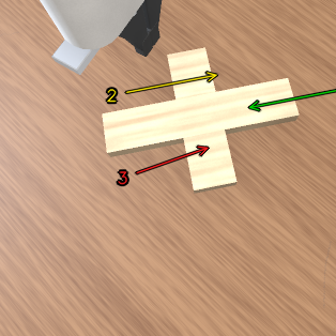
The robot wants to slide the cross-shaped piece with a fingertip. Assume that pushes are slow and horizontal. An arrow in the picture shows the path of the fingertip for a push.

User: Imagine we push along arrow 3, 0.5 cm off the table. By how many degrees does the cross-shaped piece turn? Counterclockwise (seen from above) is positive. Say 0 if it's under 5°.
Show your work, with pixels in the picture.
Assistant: The push goes from (136, 173) to (207, 148).
In the picture, it goes mostly right.
The center of mass is at (200, 117).
The push's line passes below the center of mass.
Pushing right, below the center of mass, turns it counterclockwise.
Answer: 19
